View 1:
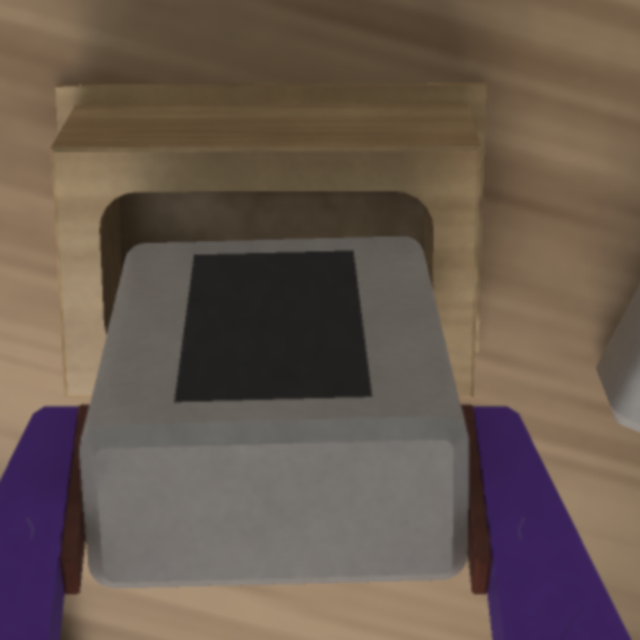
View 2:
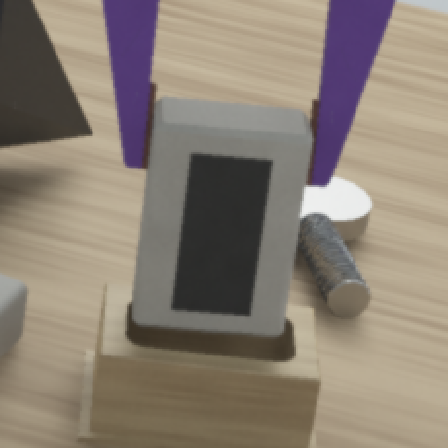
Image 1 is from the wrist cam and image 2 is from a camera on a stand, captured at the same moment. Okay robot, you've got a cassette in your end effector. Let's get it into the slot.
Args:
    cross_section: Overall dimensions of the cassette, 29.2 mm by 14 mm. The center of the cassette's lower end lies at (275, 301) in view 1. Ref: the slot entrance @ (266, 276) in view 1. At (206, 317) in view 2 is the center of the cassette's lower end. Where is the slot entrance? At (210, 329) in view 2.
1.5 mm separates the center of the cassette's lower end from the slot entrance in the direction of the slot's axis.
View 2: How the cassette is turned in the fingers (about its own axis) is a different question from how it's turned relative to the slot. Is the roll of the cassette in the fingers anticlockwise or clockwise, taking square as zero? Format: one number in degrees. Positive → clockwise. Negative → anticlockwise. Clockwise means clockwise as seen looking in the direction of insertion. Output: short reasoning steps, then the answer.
Across its leading end, its midline runs from (138, 311) to (274, 322)
Square in the fingers, that would run from (138, 310) to (274, 323)
So it's rolled about 2° anticlockwise
Answer: -2
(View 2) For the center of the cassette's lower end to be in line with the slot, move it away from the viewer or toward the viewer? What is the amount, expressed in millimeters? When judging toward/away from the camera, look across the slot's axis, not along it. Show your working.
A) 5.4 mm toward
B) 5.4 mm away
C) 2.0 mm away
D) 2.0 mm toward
View 2: leading end at (206, 317), slot at (210, 329)
View 1: leading end at (275, 301), slot at (266, 276)
Let g be the gap along the axis, d the offset away from view 2's camera, and s the offset to the right in view 2
s ≈ -1.1 mm
In view 2 it looks 2.3 mm out along the axis: 0.86 g + 0.52 d = 2.3
In view 1 it looks 2.4 mm out along the axis: 0.34 g + 0.94 d + 0.01 s = 2.4
Solving: g = 1.4 mm, d = 2.0 mm
Answer: D
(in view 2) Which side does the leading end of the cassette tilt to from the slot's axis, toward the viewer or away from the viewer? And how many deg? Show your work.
Leading end at (206, 317)
30 mm back along its center line: (225, 179)
If it were straight, that would be at (229, 180)
The difference has a component of 0.8 px away from the viewer
At about 2.39 px/mm, that's 0.8 / 2.39 = 0.3 mm
Its tail end leans asin(0.3 / 30) = 1° that way, so its leading end points toward the viewer
Answer: Toward, 1°
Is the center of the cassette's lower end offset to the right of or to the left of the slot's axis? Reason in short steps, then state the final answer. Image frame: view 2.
Leading end at (206, 317), slot at (210, 329)
Gap along the axis ≈ 1.5 mm
Pushed straight in, it lands at (205, 323)
Its miss has a component of 5.8 px to the left
Scale that way ≈ 5.15 px/mm
Offset = 5.8 / 5.15 = 1.1 mm
Answer: Left
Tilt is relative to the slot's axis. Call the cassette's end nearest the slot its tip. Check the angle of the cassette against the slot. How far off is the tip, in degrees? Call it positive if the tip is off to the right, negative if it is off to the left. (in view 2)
+2°
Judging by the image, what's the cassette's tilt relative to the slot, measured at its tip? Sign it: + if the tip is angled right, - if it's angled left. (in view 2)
2°
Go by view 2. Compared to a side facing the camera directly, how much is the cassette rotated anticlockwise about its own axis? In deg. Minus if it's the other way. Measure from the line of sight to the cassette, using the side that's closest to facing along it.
6
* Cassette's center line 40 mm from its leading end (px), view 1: (275, 491)
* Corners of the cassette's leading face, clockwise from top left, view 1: (138, 251), (409, 243), (410, 350), (145, 357)
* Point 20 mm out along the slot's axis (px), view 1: (259, 353)
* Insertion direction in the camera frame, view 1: [0.03, -0.32, 0.95]
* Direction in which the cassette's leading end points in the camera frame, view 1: [0.00, -0.33, 0.94]
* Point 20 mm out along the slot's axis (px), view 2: (225, 240)
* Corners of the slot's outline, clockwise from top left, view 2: (126, 296), (292, 315), (297, 364), (124, 344)
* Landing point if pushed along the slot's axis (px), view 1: (276, 296)
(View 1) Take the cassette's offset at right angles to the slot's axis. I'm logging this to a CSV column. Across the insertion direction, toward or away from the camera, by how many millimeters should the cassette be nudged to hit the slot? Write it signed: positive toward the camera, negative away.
2.0
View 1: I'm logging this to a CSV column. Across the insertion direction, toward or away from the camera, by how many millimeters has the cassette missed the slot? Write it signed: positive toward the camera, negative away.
-2.0
